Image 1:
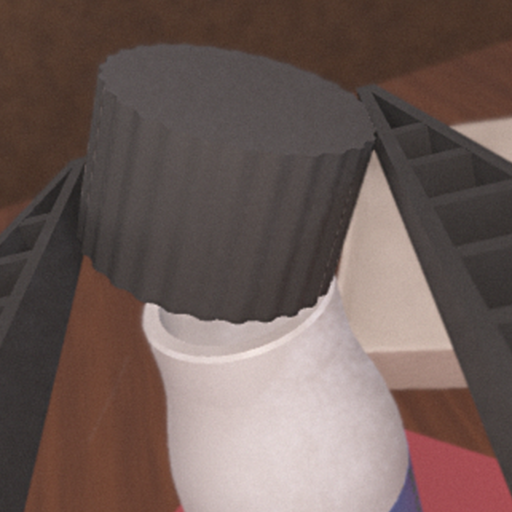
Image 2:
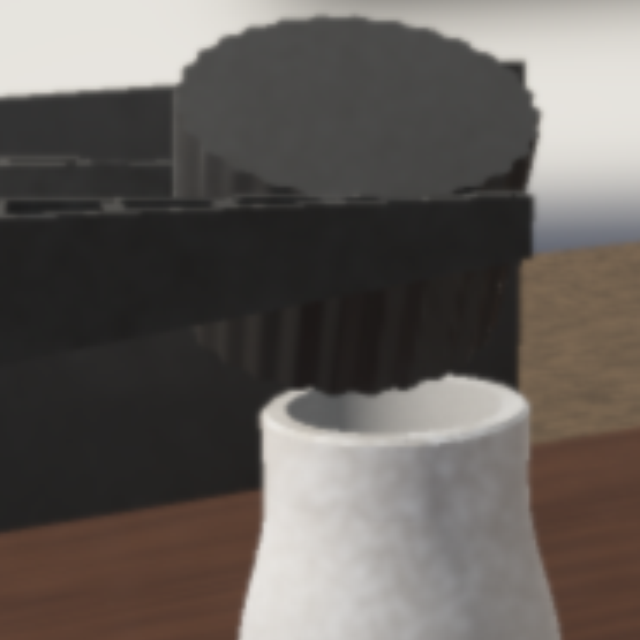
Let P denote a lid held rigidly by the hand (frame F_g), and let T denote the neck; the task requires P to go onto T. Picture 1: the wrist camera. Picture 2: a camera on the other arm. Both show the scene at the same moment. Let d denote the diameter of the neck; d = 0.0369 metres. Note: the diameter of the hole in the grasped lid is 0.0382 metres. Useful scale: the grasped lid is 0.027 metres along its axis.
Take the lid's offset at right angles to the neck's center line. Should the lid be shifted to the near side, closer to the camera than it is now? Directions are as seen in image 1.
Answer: No
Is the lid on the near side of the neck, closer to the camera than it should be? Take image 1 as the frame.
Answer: Yes
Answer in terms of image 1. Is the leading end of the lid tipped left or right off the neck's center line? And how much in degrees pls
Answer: left, 27 degrees
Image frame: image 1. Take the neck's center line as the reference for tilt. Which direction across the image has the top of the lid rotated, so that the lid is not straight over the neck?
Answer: Right
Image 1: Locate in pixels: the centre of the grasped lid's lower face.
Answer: (206, 241)
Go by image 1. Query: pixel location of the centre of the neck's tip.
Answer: (236, 289)
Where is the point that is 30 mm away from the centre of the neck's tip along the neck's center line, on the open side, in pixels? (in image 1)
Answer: (190, 149)
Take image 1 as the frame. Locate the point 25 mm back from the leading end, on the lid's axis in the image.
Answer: (237, 105)
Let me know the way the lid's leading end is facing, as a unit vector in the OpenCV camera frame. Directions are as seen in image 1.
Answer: [-0.20, 0.89, 0.40]
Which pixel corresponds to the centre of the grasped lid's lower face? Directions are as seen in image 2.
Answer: (335, 290)
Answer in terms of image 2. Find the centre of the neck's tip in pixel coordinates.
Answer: (393, 404)
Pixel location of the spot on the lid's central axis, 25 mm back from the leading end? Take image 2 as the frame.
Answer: (355, 117)
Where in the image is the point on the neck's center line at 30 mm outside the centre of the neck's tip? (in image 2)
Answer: (390, 179)
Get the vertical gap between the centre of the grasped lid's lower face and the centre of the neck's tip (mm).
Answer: 16.1 mm
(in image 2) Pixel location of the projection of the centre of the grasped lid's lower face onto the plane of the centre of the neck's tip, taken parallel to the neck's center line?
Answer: (339, 407)
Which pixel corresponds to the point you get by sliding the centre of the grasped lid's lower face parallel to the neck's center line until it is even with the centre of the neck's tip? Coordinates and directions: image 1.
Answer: (231, 316)
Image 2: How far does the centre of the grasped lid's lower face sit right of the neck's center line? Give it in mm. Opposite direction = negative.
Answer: -7.6
